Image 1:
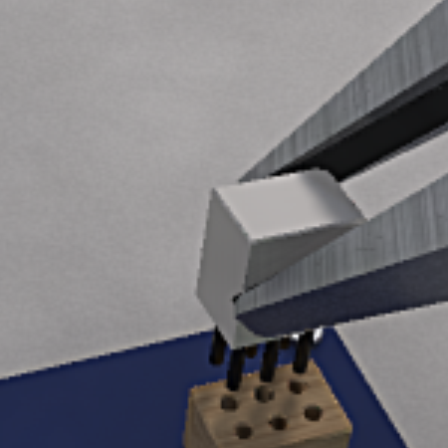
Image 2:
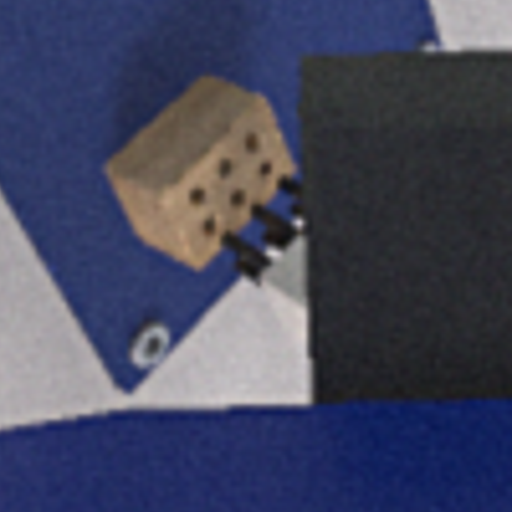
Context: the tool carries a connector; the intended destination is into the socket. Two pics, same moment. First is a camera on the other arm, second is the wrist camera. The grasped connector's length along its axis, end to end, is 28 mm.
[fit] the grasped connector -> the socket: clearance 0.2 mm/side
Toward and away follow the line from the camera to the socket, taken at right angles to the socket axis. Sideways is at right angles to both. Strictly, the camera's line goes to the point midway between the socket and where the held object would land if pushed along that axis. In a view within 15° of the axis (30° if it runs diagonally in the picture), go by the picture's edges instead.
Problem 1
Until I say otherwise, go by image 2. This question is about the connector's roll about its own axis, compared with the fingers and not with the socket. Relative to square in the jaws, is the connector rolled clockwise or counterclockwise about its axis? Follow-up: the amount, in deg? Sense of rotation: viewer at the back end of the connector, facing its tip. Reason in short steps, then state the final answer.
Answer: Across its tip, its midline runs from [228, 255] to [291, 191]
Square in the fingers, that would run from [225, 239] to [294, 206]
So it's rolled about 25° counterclockwise
Answer: counterclockwise, 25 degrees
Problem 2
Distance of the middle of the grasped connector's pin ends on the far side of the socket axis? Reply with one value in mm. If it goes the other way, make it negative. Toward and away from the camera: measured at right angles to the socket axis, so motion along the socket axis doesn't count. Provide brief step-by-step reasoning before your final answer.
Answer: Image 2: tip at [260, 222], socket at [233, 183]
Image 1: tip at [257, 365], socket at [271, 407]
Let g be the gap along the axis, d the offset away from image 2's camera, and s the offset downward in image 2
s ≈ 2.8 mm
In image 2 it looks 5.1 mm out along the axis: 0.75 g + 0.66 d - 0.01 s = 5.1
In image 1 it looks -2.8 mm across the axis (right is positive): -0.87 d + 0.49 s = -2.8
Solving: g = 2.6 mm, d = 4.8 mm
Answer: 4.8
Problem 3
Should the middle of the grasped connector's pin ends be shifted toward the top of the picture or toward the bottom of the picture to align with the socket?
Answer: up
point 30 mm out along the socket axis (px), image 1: [301, 246]
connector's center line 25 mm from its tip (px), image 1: [286, 221]
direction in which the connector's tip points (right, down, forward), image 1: [-0.11, 0.72, 0.69]
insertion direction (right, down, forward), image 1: [-0.09, 0.67, 0.74]
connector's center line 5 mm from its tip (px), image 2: [288, 239]
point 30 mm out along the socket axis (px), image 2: [422, 272]
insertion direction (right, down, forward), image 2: [-0.71, -0.21, 0.67]
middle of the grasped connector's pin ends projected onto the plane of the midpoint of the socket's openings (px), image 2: [246, 215]
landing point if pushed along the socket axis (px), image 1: [255, 378]
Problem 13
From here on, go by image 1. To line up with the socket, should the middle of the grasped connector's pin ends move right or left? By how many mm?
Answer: right, 2.8 mm
